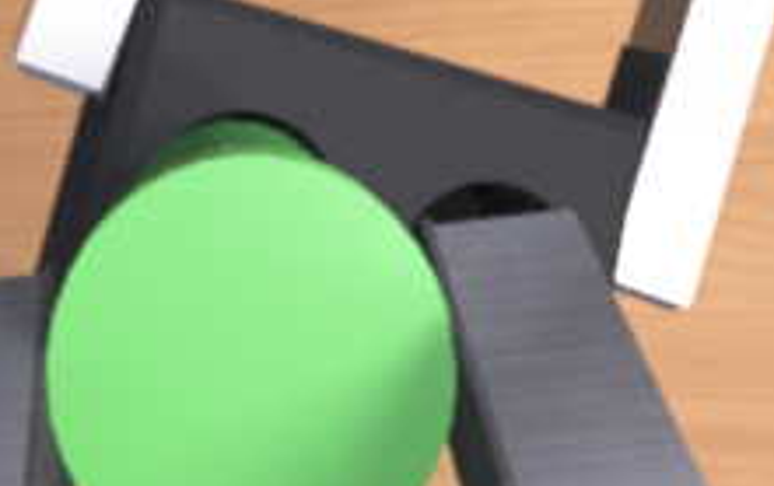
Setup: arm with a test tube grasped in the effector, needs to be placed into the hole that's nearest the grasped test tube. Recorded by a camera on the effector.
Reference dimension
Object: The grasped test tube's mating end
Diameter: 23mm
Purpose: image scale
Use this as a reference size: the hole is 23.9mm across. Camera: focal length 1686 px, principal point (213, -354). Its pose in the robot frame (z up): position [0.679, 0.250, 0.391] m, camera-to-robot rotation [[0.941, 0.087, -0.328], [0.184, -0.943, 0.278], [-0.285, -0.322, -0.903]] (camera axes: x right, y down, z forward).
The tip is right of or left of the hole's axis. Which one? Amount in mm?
4 mm left

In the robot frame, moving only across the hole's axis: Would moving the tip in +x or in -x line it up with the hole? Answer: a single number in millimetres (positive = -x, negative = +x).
-3

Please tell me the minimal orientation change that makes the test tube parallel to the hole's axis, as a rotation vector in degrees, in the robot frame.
[-4, 10, 2]

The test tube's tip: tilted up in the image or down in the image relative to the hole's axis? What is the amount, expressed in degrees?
2 degrees up

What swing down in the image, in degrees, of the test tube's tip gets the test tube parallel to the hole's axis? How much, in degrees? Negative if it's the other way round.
2

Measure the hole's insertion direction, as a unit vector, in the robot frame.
[-0.48, 0.00, -0.88]

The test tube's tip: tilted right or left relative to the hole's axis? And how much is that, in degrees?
11 degrees right

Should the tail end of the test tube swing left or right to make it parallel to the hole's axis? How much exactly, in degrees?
11 degrees right

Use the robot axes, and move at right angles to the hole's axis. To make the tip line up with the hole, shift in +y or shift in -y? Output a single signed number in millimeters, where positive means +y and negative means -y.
1

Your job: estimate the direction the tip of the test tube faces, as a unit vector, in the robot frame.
[-0.31, 0.08, -0.95]

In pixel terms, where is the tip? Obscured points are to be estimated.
(232, 232)

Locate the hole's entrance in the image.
(241, 219)

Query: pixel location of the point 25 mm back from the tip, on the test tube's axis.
(237, 270)

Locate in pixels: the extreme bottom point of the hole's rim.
(241, 331)

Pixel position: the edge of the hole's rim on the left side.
(137, 221)

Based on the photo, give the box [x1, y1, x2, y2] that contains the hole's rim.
[137, 111, 342, 331]

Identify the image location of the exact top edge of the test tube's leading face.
(232, 131)

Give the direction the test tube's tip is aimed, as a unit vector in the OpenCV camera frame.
[-0.01, 0.20, 0.98]

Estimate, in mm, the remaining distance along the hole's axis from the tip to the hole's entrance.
Can't tell exactly from nearly end-on: about 0 to 17 mm. A look from the side would help.

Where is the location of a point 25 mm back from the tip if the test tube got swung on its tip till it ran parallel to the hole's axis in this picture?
(290, 257)

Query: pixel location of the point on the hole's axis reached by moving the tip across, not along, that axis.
(265, 228)

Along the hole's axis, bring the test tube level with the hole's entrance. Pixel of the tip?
(209, 223)
